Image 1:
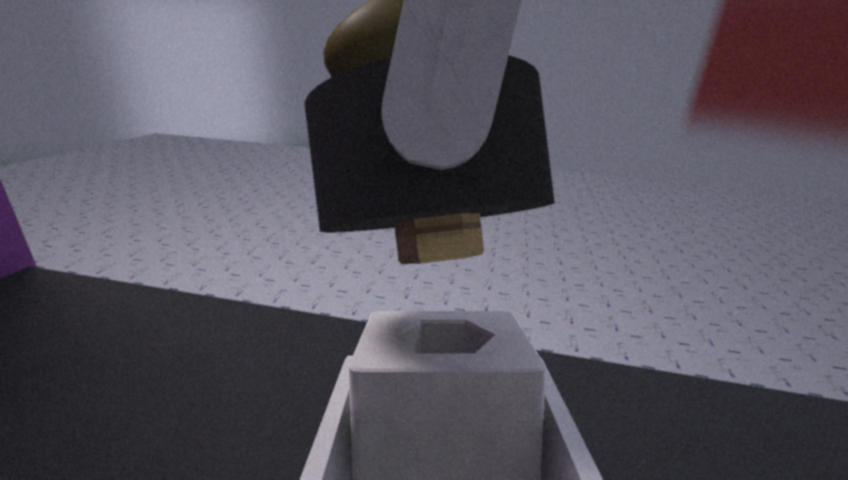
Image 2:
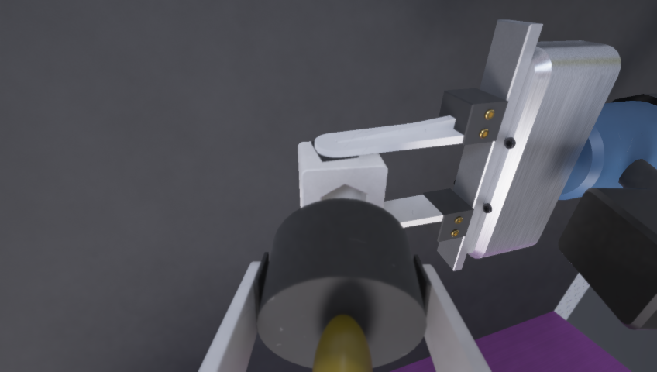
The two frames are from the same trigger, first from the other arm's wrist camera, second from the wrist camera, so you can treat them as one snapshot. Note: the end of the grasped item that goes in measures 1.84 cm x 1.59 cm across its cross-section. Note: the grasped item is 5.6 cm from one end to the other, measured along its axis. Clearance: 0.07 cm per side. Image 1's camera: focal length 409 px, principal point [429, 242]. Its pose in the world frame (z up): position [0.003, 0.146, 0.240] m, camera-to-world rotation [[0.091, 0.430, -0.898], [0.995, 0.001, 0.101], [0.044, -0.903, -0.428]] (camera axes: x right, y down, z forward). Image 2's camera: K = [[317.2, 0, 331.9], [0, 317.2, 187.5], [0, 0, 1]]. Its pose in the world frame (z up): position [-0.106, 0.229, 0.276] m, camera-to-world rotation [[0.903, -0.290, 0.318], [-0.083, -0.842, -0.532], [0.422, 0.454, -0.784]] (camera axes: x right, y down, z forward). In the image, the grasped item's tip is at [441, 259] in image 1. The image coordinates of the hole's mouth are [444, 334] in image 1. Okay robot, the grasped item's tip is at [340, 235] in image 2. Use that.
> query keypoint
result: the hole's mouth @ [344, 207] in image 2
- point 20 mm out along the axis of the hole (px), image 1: [444, 239]
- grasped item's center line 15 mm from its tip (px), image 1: [433, 189]
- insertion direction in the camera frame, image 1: [0.00, 0.99, 0.15]
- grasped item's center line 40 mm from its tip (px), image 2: [341, 356]
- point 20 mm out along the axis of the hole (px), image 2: [354, 242]
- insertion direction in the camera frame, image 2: [-0.15, -0.53, 0.83]
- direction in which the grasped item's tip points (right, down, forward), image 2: [0.01, -0.63, 0.77]
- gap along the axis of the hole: 15.1 mm
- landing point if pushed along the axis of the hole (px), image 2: [333, 209]
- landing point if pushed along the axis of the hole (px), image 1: [441, 327]
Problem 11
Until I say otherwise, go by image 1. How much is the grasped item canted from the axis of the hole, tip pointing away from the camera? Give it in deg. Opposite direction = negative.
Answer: -9
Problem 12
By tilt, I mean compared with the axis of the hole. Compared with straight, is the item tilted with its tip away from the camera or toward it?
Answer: It's tilted with its tip toward the camera.
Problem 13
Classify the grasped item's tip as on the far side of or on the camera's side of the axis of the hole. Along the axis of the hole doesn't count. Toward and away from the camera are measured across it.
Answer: far side
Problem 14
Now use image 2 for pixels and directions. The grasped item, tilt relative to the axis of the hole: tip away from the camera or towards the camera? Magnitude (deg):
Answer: towards, 5 degrees
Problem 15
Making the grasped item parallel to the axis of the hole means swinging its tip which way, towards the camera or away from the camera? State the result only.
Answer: away
